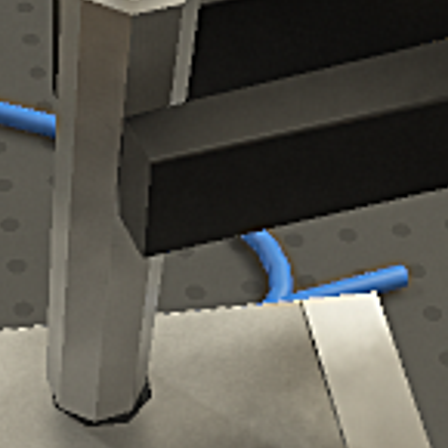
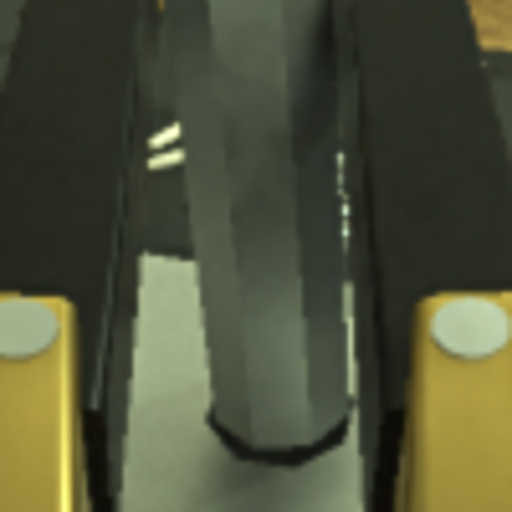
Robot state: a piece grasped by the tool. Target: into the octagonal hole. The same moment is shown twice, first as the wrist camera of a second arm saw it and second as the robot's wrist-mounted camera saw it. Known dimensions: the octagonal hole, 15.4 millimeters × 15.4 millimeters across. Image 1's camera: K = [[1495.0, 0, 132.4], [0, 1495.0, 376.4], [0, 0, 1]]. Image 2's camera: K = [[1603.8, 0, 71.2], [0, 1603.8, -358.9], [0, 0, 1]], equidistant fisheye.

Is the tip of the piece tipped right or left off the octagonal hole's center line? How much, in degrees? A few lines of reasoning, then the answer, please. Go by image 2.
Tip at [282, 402]
50 mm back along its center line: [253, 52]
If it were straight, that would be at [294, 50]
The difference has a component of 40.4 px left
At about 11.06 px/mm, that's 40.4 / 11.06 = 3.7 mm
Its rear end leans asin(3.7 / 50) = 4° that way, so its tip points right
=> right, 4°

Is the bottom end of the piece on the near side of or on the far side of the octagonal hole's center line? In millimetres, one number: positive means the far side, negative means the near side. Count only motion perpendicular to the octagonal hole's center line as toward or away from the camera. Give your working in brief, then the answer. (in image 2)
Image 2: tip at [282, 402], octagonal hole at [280, 411]
Image 1: tip at [95, 383], octagonal hole at [100, 385]
Let g be the gap along the axis, d the offset away from image 2's camera, and s the offset to the right in image 2
s ≈ 0.2 mm
In image 2 it looks 1.0 mm out along the axis: 0.63 g + 0.78 d = 1.0
In image 1 it looks 0.3 mm out along the axis: 0.61 g - 0.28 d + 0.74 s = 0.3
Solving: g = 0.6 mm, d = 0.8 mm
=> +0.8
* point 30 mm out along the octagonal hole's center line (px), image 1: [106, 256]
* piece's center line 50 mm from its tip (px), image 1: [114, 170]
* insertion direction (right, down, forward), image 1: [-0.04, 0.61, 0.79]
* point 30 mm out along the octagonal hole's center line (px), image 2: [287, 219]
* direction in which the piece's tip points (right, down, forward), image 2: [0.13, 0.91, 0.38]
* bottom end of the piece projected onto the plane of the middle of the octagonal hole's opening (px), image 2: [282, 405]
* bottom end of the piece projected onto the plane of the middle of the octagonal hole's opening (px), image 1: [95, 385]

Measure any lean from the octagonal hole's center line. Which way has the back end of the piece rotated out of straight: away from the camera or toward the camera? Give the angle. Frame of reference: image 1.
Toward the camera, 4°

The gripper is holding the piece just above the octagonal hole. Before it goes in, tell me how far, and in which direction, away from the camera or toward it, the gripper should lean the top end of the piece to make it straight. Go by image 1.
4 degrees, away from the camera

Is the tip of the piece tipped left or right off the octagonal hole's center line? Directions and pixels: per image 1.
left

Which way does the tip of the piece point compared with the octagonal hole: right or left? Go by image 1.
Left
